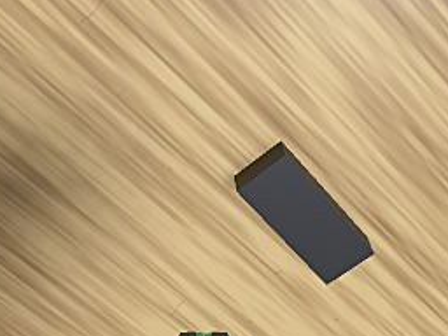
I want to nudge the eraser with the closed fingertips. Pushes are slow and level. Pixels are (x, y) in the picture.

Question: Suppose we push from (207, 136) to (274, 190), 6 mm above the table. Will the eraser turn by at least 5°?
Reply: No

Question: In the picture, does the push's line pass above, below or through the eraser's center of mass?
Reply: Through it
